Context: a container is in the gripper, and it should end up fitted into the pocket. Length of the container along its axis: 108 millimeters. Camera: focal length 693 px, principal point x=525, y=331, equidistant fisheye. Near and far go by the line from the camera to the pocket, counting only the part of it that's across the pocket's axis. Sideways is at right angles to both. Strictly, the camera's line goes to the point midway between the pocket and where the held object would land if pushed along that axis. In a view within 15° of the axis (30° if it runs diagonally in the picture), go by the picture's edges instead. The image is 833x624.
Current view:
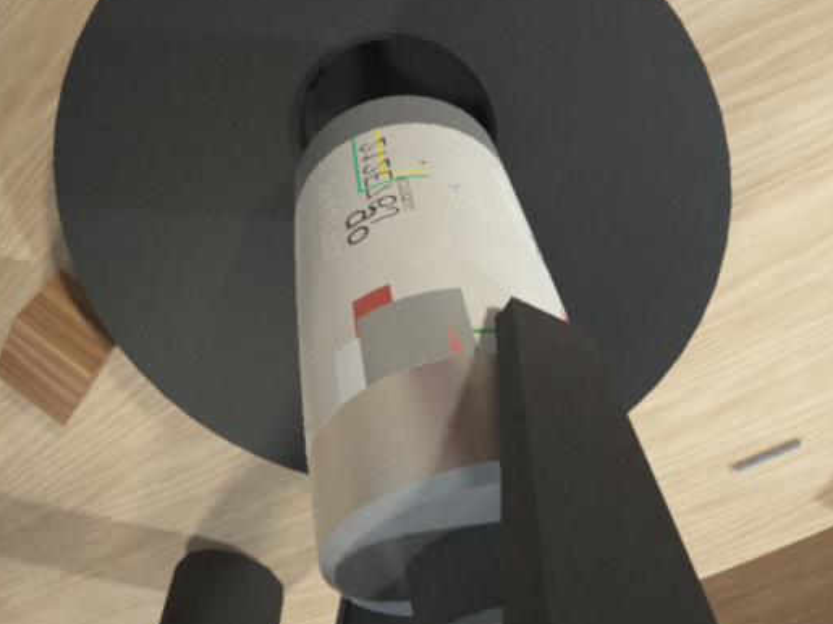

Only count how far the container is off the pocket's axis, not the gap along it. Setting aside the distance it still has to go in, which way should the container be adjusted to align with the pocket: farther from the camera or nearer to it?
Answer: Nearer
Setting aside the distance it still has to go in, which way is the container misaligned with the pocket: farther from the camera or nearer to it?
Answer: Farther
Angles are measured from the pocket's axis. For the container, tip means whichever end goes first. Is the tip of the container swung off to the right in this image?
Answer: No.
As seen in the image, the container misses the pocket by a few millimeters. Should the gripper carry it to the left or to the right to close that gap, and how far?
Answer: To the left, 6.8 mm
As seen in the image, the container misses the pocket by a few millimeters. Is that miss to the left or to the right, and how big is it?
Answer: To the right, 6.8 mm
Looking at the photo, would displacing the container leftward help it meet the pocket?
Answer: Yes
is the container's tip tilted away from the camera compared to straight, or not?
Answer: no
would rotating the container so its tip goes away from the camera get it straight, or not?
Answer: yes
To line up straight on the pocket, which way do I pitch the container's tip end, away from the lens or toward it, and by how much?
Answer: Away from the lens, 5.0°
